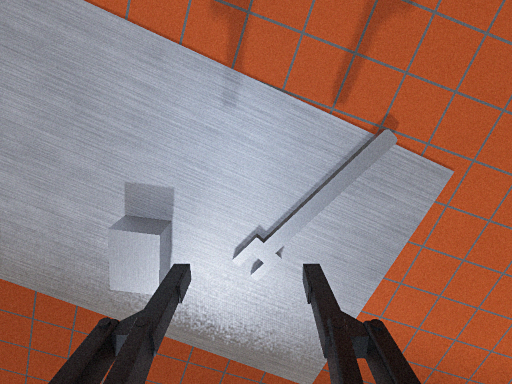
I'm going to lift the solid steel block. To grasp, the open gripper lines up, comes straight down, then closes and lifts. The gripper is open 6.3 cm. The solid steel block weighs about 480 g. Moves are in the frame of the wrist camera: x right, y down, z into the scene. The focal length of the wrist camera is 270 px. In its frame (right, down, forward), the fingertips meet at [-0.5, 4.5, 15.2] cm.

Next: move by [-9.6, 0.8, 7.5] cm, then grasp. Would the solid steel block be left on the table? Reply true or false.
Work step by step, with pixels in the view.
Open fingertips: [98, 255] and [172, 255]
Their height above the table: 1.4 cm
Way in: clear.
The fingers overlap it by 1.4 cm from their tips.
Width at the pads: 4.1 cm
Once gripped, the pads press on it about 5° from head-on.
Weight: about 480 g
Center of mass: [141, 254], 0.1 cm horizontally from the middle of where it's gripped
The pads can hold that.
Answer: false
